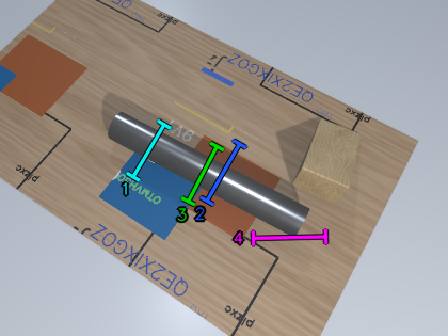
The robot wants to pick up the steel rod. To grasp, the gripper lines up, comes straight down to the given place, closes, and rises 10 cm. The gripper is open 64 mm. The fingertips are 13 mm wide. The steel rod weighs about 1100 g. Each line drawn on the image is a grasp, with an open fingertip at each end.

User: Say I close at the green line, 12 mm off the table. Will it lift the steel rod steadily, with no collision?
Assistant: Yes
